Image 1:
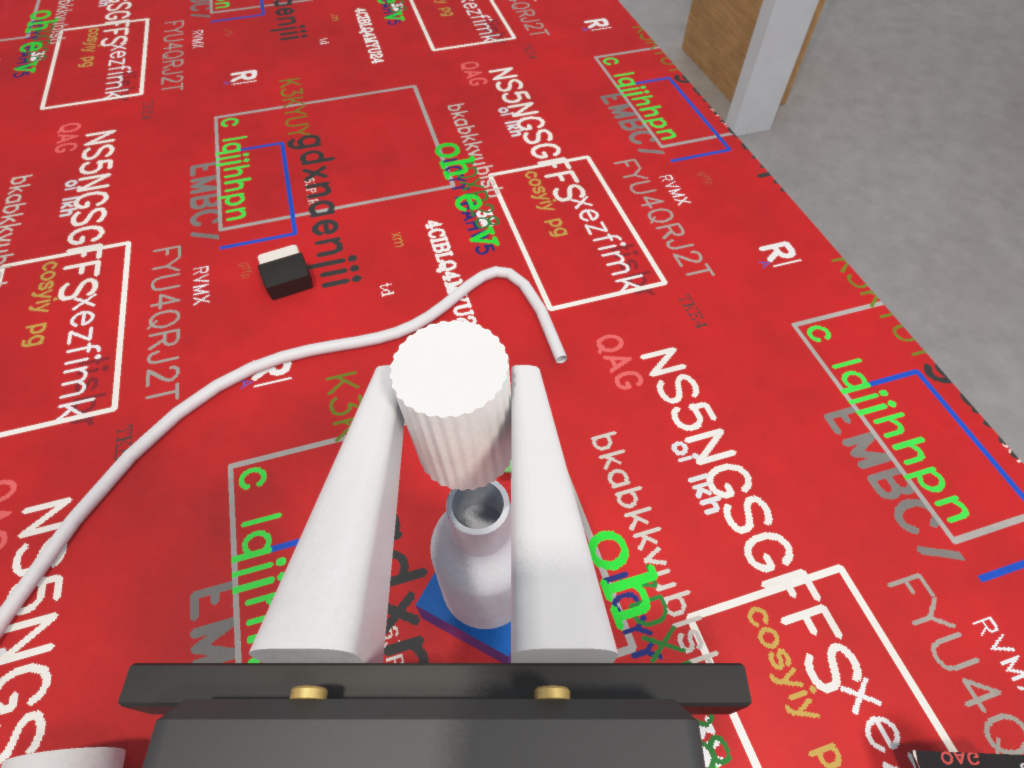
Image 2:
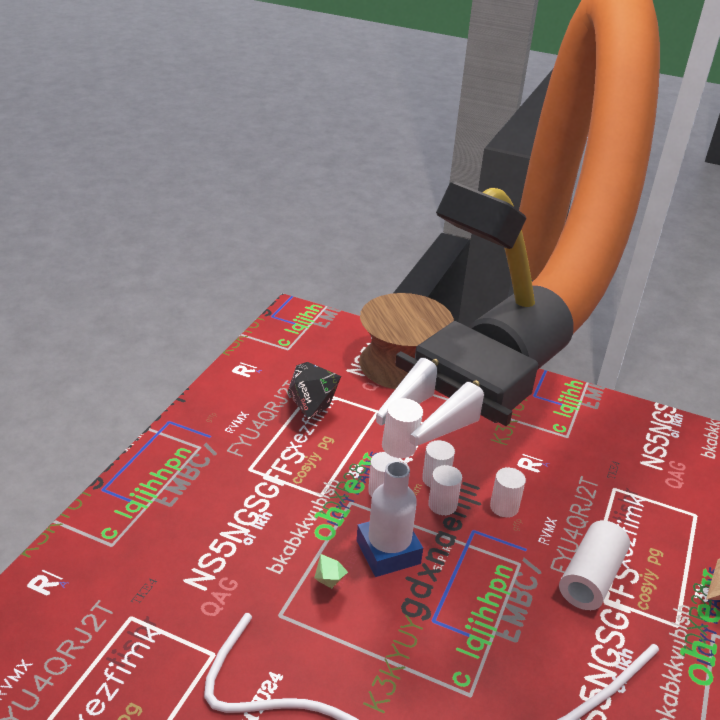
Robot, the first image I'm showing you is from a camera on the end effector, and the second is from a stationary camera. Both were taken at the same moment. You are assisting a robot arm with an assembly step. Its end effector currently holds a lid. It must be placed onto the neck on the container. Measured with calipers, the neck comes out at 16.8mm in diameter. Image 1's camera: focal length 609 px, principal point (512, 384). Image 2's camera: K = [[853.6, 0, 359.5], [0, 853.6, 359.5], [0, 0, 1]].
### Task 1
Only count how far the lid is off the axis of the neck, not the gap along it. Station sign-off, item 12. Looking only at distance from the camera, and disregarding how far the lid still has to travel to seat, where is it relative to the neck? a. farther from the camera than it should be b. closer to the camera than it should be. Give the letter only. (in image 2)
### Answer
b

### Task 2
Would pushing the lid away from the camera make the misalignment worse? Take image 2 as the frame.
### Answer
No

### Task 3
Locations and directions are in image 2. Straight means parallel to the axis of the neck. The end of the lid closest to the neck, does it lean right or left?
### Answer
It leans left.

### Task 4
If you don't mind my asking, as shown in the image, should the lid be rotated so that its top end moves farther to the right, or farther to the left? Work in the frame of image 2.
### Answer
Its top end should move 3° farther to the left.

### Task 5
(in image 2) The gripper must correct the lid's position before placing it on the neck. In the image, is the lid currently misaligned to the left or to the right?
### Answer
To the left
